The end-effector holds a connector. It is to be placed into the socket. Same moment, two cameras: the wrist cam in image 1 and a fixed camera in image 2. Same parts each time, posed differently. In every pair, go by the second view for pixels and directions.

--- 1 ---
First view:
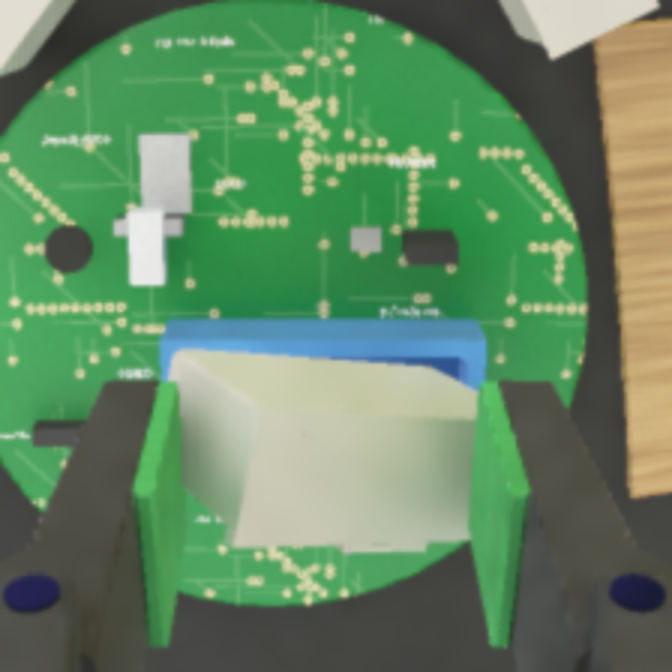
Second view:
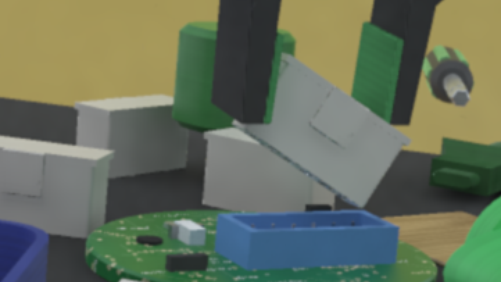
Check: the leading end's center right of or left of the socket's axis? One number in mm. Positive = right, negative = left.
-4.6
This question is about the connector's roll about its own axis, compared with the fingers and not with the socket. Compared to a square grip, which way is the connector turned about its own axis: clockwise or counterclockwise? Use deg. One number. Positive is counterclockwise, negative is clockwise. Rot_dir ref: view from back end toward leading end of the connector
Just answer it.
-15
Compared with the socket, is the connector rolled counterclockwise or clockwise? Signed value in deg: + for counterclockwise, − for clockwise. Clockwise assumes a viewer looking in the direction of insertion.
-14

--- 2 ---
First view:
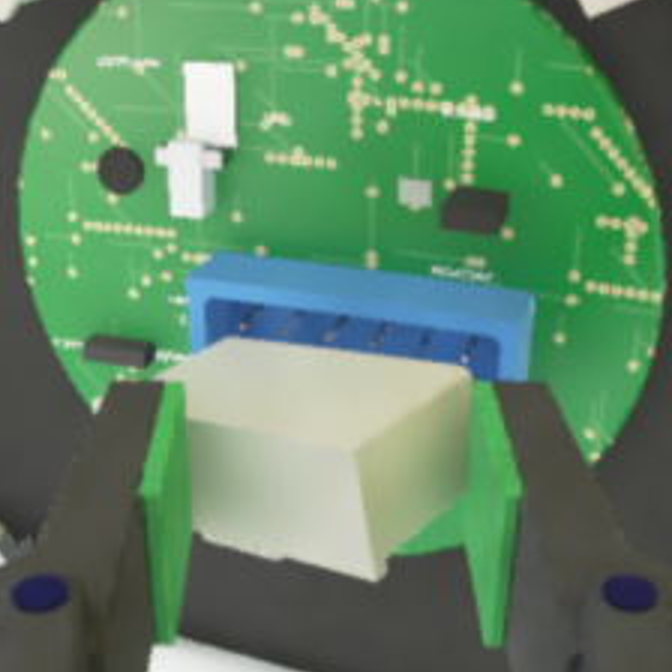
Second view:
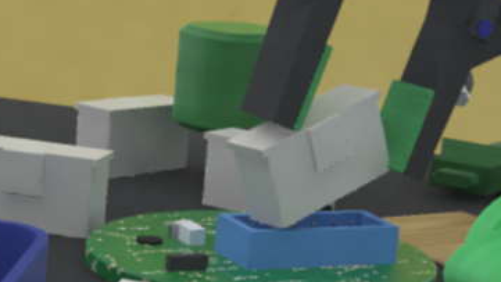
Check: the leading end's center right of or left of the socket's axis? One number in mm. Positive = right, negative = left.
2.6
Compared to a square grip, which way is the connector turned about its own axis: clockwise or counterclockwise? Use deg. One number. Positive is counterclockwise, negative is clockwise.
13
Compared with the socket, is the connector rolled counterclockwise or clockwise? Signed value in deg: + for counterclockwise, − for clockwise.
12

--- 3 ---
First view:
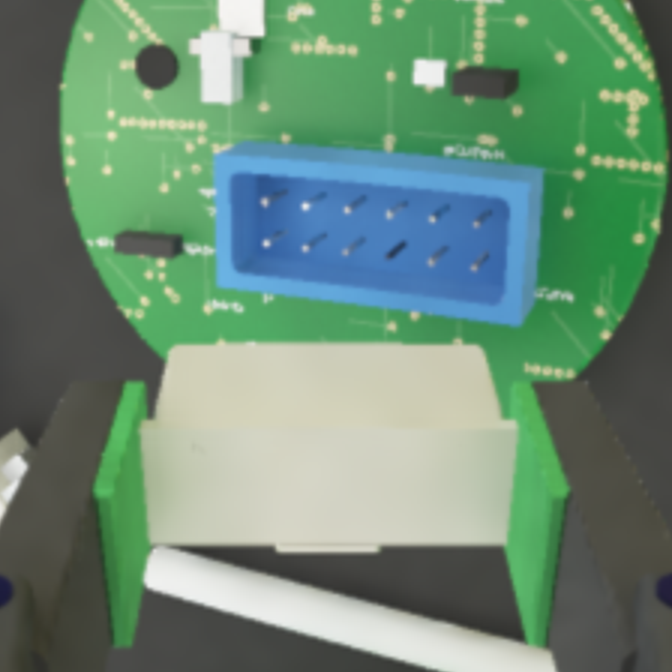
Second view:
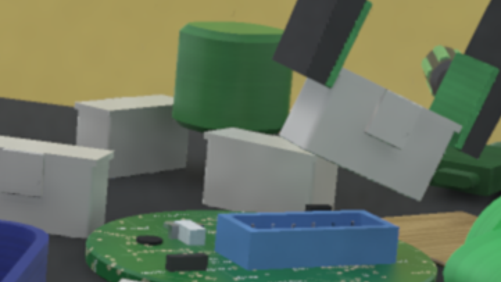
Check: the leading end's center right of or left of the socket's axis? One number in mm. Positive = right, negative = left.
9.2
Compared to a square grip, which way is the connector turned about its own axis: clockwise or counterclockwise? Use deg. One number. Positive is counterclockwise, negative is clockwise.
0
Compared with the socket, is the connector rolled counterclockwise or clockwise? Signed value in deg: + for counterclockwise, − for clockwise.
-1

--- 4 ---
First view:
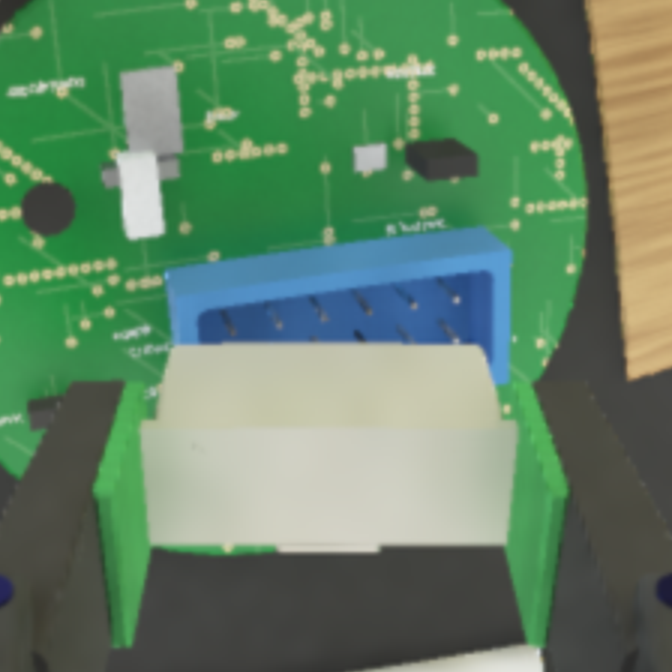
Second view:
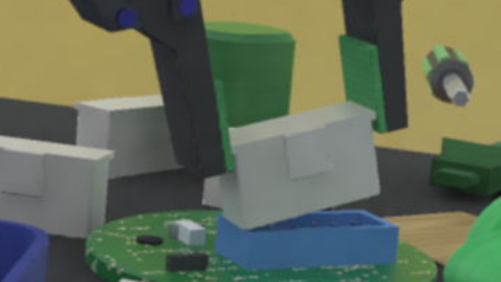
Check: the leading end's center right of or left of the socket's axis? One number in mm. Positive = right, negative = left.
-2.1
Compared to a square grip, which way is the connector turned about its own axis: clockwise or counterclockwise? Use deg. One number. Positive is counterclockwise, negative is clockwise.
0
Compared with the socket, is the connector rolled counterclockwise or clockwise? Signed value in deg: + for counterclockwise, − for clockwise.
-3
